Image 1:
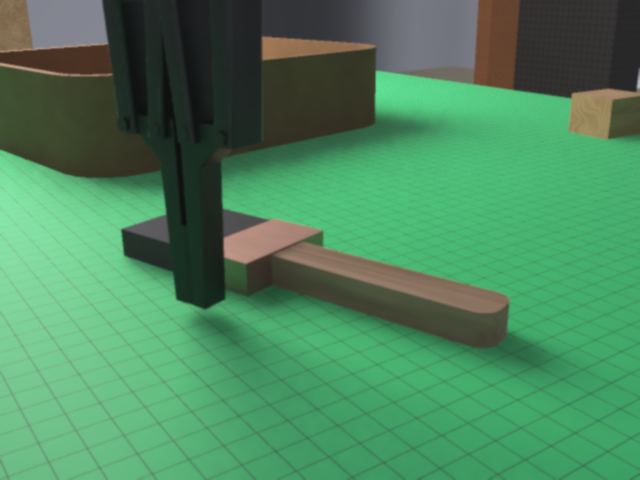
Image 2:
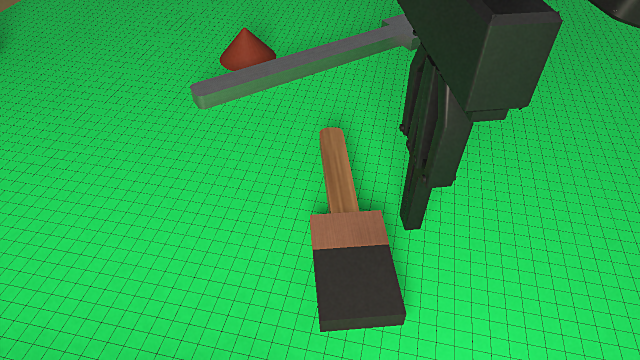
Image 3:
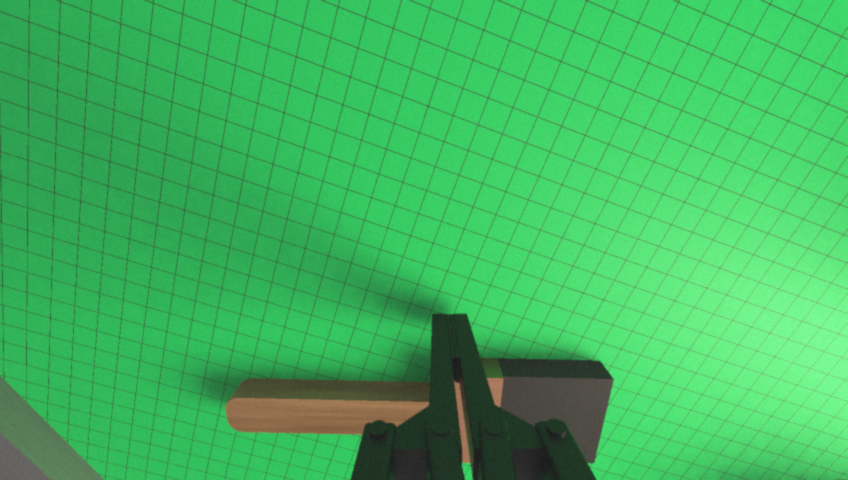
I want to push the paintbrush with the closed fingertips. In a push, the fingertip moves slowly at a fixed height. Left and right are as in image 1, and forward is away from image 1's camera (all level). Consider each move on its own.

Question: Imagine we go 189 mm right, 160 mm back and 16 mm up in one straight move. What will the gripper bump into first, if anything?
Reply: Nothing

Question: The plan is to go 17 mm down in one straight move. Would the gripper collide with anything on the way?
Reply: Yes

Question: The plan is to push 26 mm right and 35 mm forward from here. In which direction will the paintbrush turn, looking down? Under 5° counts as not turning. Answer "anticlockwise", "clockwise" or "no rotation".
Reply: no rotation
